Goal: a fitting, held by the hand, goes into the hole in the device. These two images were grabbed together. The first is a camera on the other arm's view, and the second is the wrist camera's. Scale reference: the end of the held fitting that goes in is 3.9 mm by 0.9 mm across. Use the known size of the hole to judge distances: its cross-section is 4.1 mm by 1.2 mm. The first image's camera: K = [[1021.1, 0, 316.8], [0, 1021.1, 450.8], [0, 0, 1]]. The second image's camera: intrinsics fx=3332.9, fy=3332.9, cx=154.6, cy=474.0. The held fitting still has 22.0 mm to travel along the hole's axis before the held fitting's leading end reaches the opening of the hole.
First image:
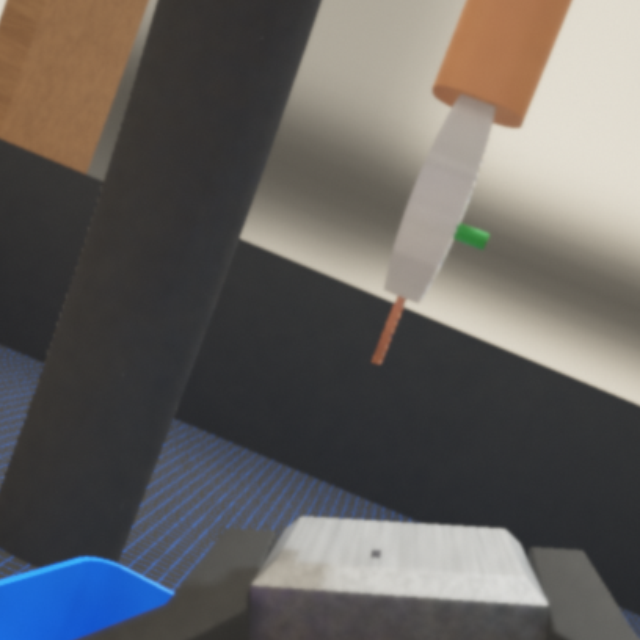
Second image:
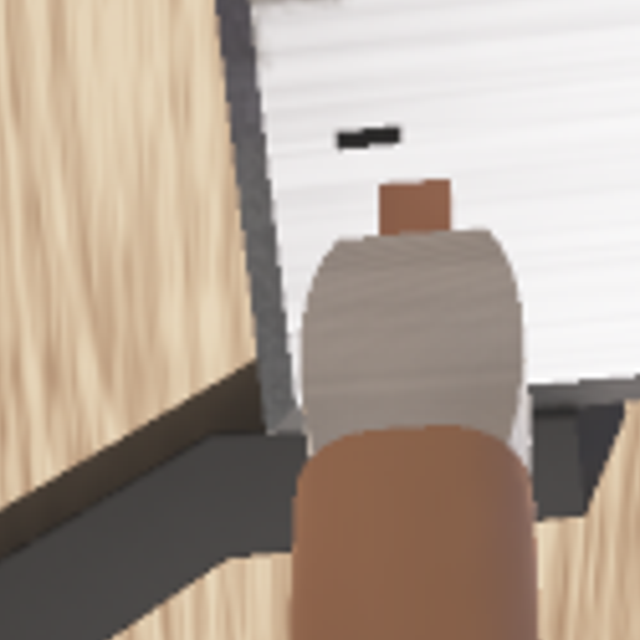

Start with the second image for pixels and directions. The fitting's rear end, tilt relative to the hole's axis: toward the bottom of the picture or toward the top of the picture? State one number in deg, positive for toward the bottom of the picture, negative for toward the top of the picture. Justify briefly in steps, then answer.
Tip at [415, 187]
30 mm back along its center line: [415, 513]
If it were straight, that would be at [397, 325]
The difference has a component of 196.8 px toward the bottom of the picture
At about 20.61 px/mm, that's 196.8 / 20.61 = 9.5 mm
Its rear end leans asin(9.5 / 30) = 18° that way, so its tip points toward the top of the picture
Answer: +18
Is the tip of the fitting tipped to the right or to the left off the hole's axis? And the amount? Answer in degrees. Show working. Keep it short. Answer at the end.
Tip at [415, 187]
30 mm back along its center line: [415, 513]
If it were straight, that would be at [397, 325]
The difference has a component of 22.0 px to the right
At about 21.51 px/mm, that's 22.0 / 21.51 = 1.0 mm
Its rear end leans asin(1.0 / 30) = 2° that way, so its tip points to the left
Answer: Left, 2°
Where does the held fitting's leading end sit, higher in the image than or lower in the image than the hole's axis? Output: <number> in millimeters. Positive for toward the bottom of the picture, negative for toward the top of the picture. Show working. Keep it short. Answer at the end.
Tip at [415, 187], hole at [368, 137]
Gap along the axis ≈ 22.0 mm
Pushed straight in, it lands at [425, 111]
Its miss has a component of 27.1 px toward the top of the picture
Scale that way ≈ 16.2 px/mm
Offset = 27.1 / 16.2 = 1.7 mm
Answer: -1.7
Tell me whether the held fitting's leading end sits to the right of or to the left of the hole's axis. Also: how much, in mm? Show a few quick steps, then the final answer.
Tip at [415, 187], hole at [368, 137]
Gap along the axis ≈ 22.0 mm
Pushed straight in, it lands at [425, 111]
Its miss has a component of 56.4 px to the right
Scale that way ≈ 16.45 px/mm
Offset = 56.4 / 16.45 = 3.4 mm
Answer: Right, 3.4 mm
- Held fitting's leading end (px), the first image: [376, 362]
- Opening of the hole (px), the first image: [375, 553]
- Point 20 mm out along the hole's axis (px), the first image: [385, 381]
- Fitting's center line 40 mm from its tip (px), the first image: [510, 25]
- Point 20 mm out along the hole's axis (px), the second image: [353, 208]
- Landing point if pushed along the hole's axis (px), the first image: [366, 546]
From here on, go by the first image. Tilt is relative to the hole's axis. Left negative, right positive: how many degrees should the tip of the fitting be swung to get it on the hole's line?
19°
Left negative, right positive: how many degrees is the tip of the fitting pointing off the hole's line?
-19°
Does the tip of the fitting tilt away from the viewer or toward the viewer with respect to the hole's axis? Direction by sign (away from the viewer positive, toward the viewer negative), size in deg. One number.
+1
